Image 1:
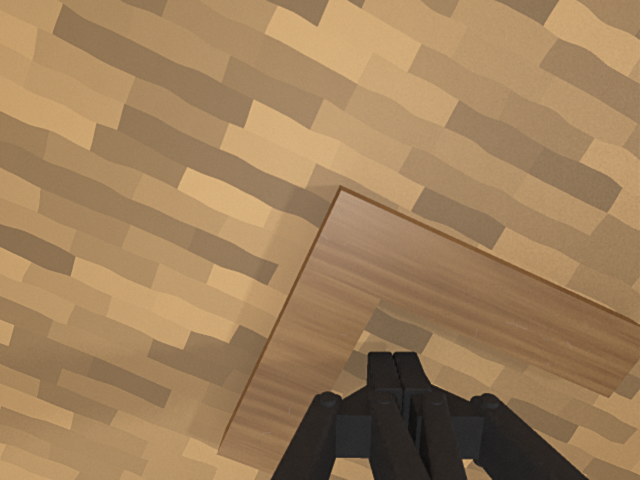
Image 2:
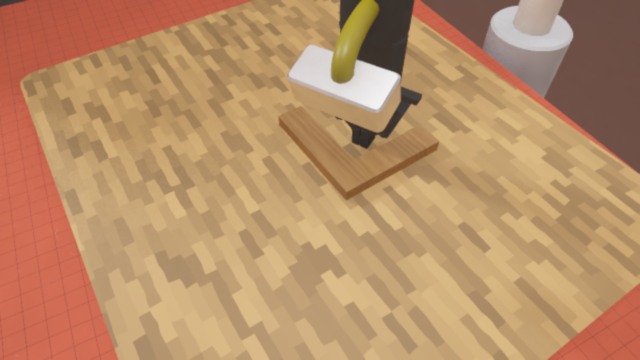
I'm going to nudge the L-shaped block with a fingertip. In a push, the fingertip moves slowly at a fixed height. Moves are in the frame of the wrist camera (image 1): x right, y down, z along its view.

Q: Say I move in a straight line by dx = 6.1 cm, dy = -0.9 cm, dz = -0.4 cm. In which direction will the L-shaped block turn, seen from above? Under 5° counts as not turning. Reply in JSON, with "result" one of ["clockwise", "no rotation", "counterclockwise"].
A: {"result": "counterclockwise"}

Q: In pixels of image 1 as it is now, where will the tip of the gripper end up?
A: (575, 350)
